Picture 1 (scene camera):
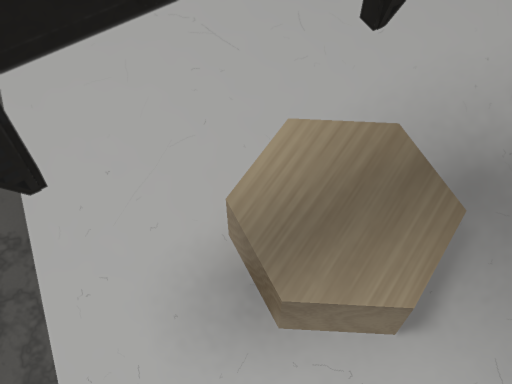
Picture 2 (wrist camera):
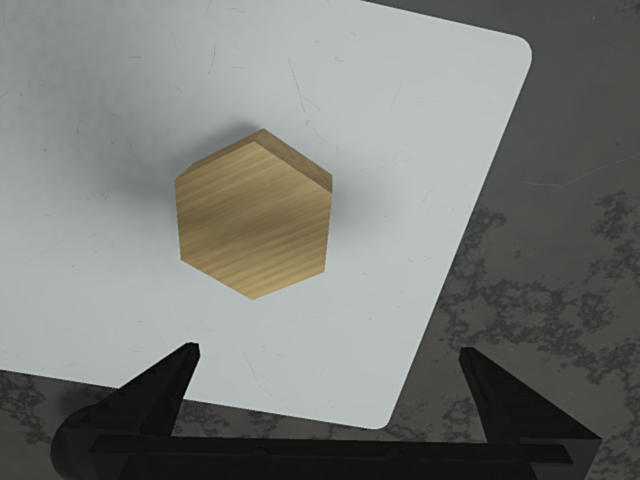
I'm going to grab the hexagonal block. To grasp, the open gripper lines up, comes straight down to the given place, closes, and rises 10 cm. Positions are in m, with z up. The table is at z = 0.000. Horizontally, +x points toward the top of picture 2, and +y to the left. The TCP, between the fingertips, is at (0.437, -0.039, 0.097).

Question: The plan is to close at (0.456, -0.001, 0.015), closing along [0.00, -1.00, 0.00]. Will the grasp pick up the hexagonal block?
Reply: Yes.
